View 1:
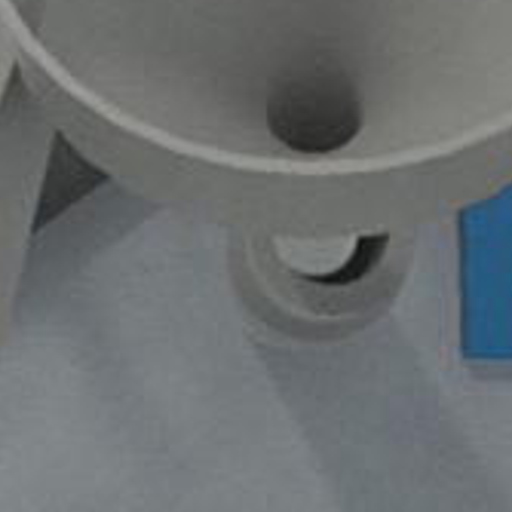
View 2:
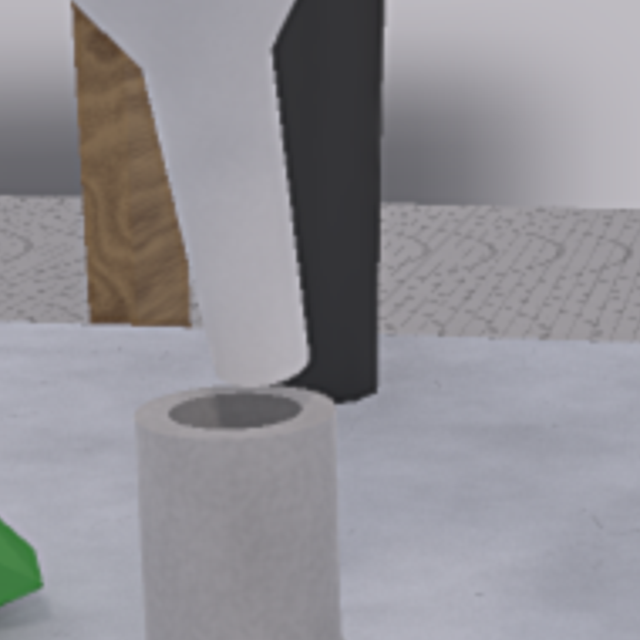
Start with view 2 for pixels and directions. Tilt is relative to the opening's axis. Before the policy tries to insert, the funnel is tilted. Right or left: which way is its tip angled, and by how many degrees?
Right, 7 degrees
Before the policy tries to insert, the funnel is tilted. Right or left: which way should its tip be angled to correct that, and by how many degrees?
Left, 7 degrees
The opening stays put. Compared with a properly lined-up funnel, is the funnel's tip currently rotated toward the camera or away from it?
The tip is rotated 16° away from the camera.
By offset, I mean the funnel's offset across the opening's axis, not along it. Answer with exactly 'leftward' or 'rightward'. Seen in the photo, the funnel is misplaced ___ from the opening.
rightward
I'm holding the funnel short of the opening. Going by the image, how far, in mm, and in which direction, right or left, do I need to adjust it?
2.5 mm, left
